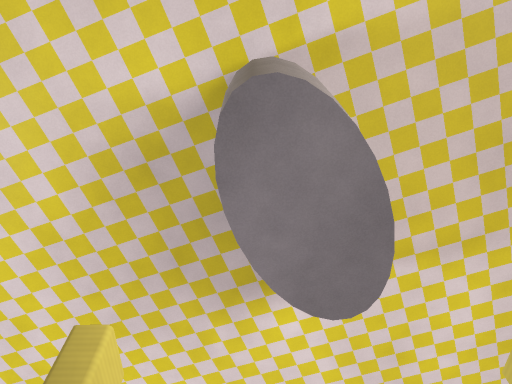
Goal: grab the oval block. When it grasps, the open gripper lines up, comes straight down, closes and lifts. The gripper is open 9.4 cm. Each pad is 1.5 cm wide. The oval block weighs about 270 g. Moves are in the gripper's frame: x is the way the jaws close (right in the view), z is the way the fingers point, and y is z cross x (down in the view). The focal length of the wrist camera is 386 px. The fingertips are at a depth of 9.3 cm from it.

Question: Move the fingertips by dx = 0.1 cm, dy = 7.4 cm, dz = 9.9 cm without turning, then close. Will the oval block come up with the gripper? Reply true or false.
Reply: false
